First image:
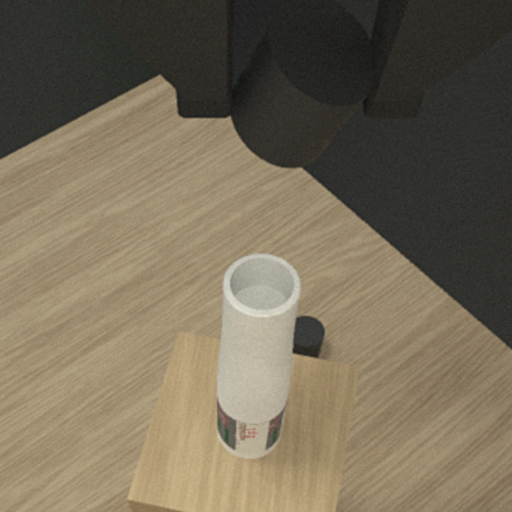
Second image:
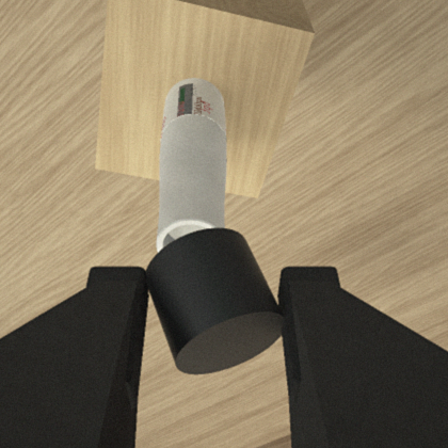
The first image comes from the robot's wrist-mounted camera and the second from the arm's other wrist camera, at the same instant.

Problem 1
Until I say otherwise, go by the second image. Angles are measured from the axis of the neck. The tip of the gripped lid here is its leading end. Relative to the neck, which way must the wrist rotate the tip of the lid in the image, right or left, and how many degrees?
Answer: Right, 20 degrees
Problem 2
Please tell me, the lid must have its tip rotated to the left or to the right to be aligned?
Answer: To the right.
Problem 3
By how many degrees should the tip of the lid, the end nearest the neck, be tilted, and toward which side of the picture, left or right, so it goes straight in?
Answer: 20° to the right
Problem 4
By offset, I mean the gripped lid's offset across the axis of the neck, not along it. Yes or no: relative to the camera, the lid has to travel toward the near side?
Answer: No
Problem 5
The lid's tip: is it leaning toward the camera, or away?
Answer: toward
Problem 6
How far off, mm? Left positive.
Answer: -1 mm
